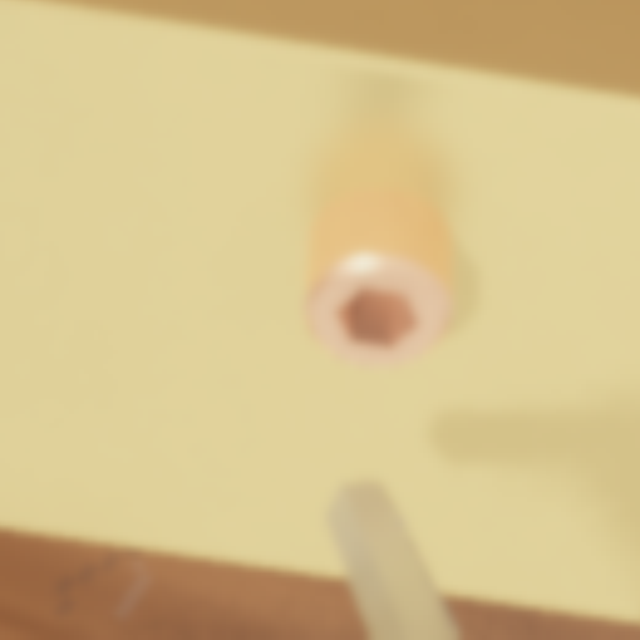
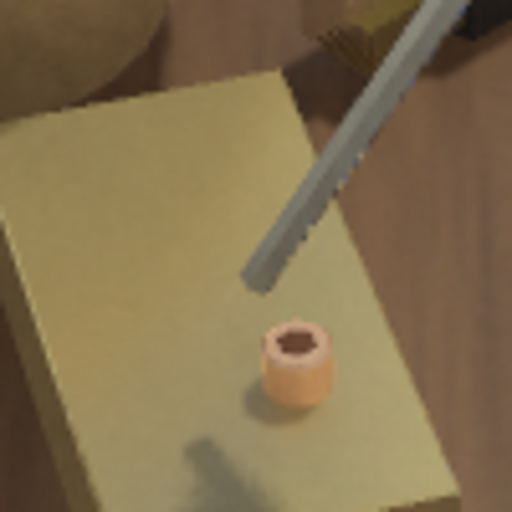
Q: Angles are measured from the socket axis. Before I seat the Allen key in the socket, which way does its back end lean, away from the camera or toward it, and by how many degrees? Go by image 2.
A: Away from the camera, by 7 degrees.
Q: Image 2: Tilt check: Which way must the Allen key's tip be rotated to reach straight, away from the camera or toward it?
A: The tip must be rotated 7° away from the camera.
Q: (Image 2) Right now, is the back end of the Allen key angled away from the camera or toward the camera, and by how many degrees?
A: Away from the camera, 7 degrees
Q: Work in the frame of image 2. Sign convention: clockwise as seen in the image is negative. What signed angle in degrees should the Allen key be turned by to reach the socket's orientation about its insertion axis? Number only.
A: -12
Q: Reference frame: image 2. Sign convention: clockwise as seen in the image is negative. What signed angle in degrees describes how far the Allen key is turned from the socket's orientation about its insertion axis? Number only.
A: 12
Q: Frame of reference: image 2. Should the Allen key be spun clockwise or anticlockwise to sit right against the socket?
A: clockwise
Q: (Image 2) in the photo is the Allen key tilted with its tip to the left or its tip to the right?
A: left
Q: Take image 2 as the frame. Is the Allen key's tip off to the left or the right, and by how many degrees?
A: The left, 33°
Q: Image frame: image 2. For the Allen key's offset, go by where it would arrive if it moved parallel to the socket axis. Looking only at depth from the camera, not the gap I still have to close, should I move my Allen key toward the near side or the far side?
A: Toward the far side.
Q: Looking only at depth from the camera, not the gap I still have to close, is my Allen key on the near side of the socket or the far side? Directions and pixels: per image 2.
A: It's on the near side.
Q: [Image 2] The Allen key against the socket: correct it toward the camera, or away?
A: away
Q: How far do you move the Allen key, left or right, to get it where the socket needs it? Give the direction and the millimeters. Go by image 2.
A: 3.7 mm right
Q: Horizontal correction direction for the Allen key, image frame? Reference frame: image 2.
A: right
